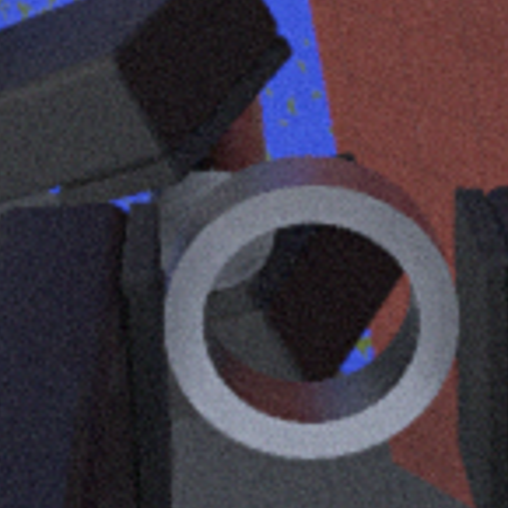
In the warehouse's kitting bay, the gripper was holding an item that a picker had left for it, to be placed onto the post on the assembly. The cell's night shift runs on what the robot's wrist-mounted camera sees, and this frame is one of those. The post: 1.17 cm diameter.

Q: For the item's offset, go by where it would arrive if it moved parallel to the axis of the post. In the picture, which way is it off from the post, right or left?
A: right

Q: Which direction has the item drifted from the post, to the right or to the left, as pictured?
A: It has drifted to the right.

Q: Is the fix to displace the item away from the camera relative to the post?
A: No

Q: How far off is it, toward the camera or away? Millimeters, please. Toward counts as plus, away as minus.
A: -2 mm

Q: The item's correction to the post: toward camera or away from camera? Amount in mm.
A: Toward camera, 2 mm.
